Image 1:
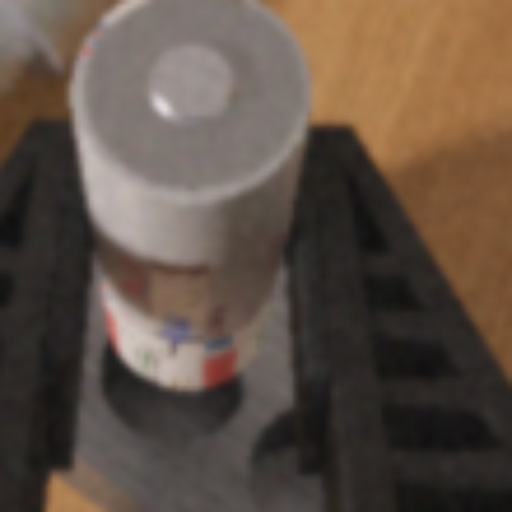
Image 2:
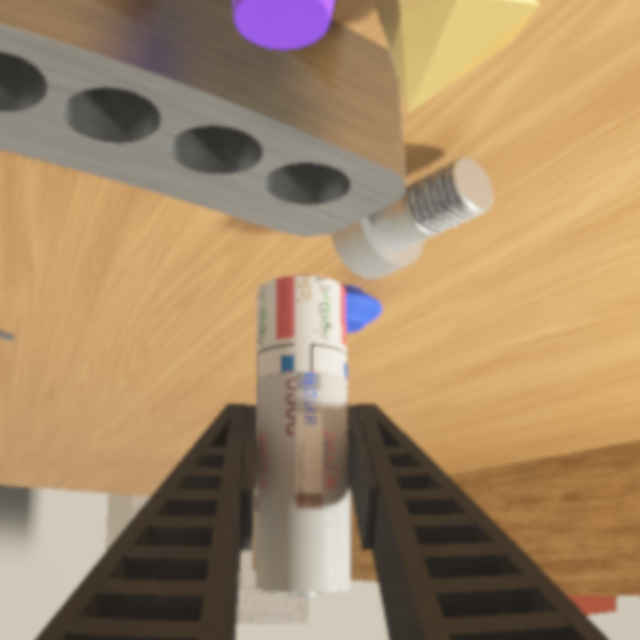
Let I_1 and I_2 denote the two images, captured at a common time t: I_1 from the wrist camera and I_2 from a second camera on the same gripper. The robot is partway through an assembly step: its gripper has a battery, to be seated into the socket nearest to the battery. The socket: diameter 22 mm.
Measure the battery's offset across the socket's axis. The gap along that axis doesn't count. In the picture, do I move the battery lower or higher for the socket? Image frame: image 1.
Move it lower in the picture.
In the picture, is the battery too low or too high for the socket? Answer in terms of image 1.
It's too high in the picture.
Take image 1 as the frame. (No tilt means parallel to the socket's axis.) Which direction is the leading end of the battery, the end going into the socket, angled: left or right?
right
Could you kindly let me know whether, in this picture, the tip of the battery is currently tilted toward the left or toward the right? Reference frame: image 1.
The tip is tilted toward the right.
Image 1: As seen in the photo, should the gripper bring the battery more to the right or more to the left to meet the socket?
It should bring it more to the left.
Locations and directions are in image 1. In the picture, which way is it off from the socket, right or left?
right
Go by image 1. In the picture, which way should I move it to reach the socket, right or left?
left
